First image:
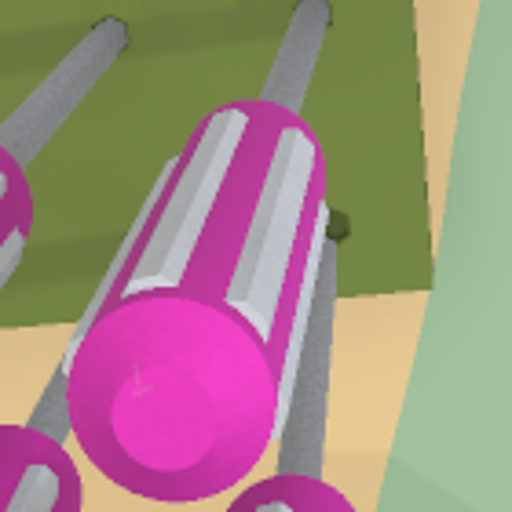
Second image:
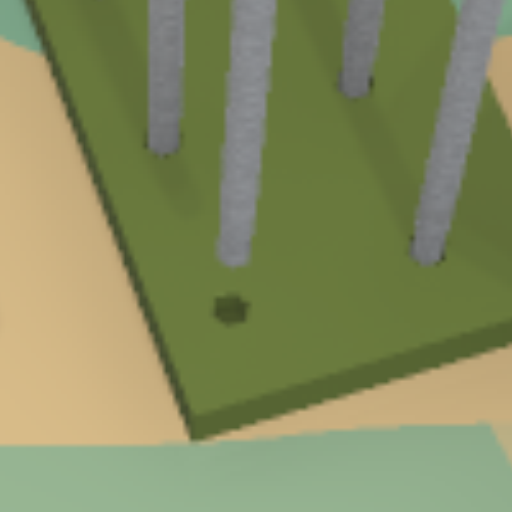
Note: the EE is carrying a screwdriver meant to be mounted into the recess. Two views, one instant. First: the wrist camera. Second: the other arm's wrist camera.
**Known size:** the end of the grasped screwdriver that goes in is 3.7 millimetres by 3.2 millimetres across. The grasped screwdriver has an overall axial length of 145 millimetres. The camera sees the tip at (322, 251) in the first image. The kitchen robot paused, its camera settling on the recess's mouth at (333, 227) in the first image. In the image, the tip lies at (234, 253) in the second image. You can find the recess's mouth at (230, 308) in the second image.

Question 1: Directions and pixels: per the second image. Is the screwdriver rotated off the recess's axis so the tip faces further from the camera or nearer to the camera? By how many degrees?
1.4° further
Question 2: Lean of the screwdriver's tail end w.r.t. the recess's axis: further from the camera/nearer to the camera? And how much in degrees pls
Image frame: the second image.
1.4° nearer
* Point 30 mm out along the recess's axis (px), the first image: (320, 296)
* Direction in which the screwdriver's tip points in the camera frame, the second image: [0.06, 0.39, 0.92]
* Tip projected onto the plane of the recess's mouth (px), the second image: (230, 302)
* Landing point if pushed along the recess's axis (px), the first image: (327, 226)
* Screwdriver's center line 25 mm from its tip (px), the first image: (315, 314)
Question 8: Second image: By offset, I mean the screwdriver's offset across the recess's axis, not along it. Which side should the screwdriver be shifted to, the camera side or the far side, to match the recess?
The camera side, 1 mm.
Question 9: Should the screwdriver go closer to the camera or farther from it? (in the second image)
Closer
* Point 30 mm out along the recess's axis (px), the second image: (241, 175)
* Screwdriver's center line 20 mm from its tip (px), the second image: (241, 165)
